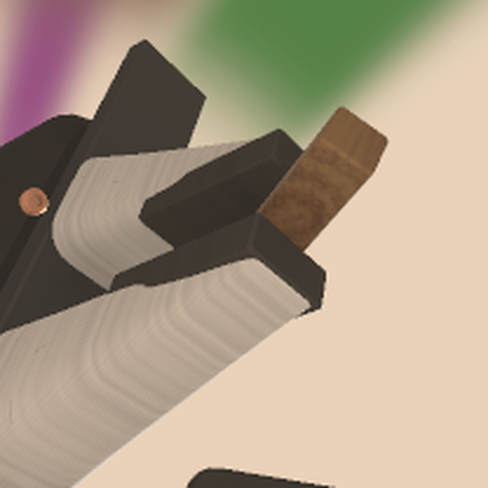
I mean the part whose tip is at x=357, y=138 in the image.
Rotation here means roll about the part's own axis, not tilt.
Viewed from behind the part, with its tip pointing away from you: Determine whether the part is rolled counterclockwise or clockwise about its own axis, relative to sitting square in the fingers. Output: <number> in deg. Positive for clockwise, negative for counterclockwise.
-15
